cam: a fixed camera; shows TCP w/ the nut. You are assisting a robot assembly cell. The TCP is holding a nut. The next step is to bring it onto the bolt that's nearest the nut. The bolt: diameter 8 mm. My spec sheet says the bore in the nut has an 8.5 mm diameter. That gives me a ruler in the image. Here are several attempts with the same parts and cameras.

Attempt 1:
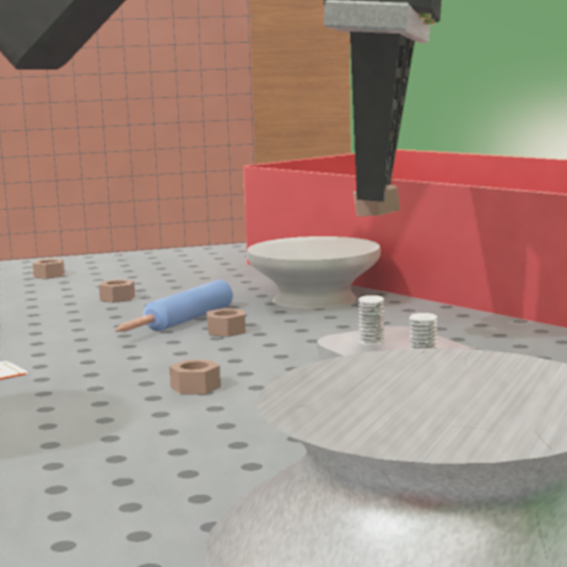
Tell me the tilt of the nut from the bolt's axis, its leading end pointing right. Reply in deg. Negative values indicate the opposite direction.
7

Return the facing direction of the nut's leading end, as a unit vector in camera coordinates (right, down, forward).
[0.16, 0.95, 0.25]

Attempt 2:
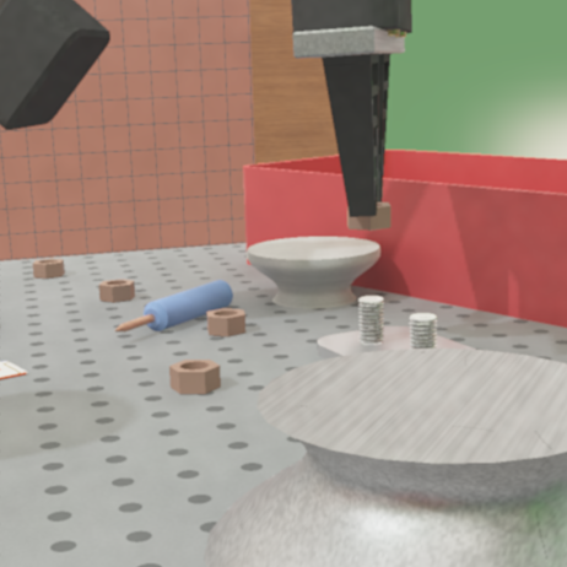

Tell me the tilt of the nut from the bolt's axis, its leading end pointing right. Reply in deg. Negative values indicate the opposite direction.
0

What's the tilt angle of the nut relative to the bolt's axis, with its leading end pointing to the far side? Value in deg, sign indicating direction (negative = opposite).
0

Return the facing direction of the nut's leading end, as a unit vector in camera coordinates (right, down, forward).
[0.04, 0.97, 0.26]

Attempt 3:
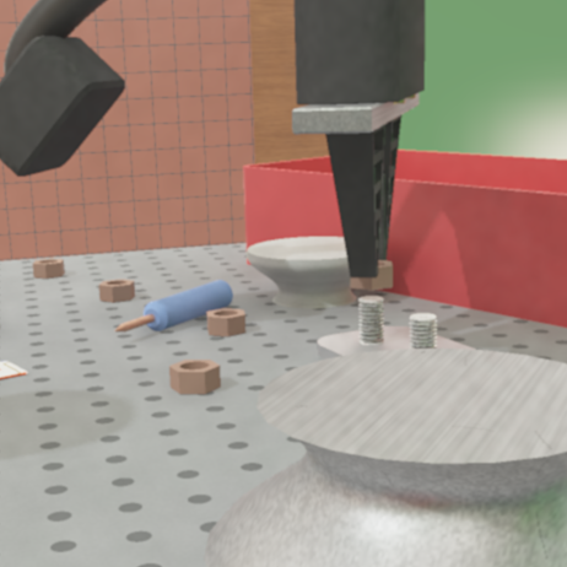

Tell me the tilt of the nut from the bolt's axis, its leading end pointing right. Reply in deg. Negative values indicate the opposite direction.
0

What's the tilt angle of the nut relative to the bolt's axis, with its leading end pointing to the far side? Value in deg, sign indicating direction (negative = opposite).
0

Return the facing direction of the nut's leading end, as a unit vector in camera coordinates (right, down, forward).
[0.04, 0.97, 0.26]

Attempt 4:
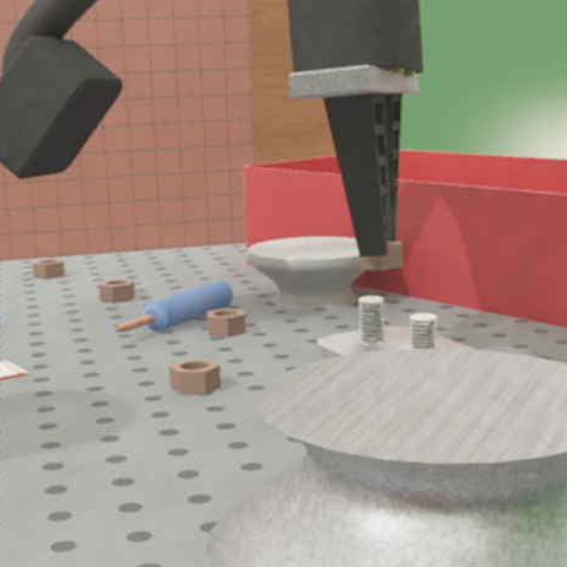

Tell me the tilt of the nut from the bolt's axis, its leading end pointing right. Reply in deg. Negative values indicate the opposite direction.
4

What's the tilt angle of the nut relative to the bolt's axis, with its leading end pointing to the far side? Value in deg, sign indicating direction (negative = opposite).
-3

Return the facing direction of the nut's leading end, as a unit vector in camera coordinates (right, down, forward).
[0.10, 0.97, 0.20]

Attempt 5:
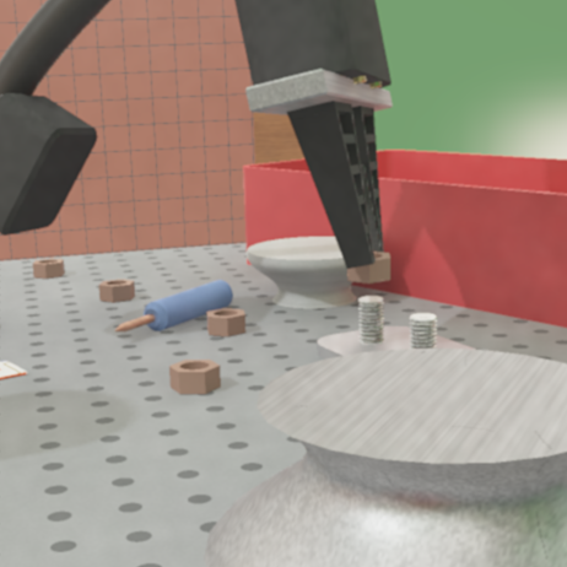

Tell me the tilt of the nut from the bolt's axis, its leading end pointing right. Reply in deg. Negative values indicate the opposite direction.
1

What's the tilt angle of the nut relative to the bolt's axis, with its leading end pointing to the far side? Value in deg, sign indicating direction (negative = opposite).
1

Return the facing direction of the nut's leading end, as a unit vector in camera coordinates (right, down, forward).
[0.05, 0.96, 0.28]

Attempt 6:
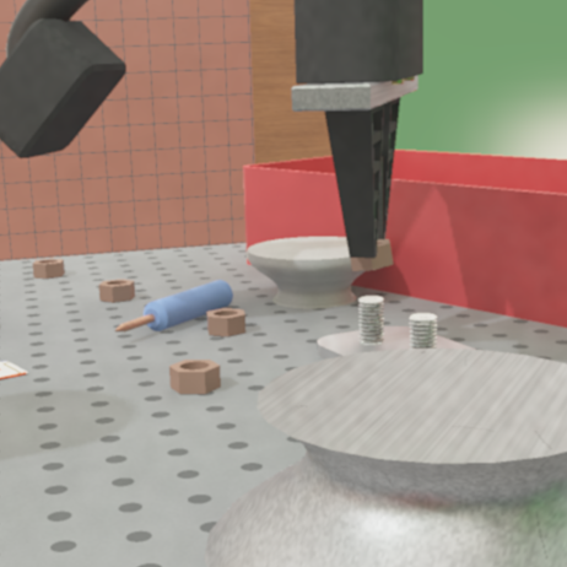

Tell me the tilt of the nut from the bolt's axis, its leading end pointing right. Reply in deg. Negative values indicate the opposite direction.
9

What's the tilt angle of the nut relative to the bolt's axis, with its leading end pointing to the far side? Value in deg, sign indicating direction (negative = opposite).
0

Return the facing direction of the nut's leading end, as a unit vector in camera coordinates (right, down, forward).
[0.18, 0.95, 0.24]
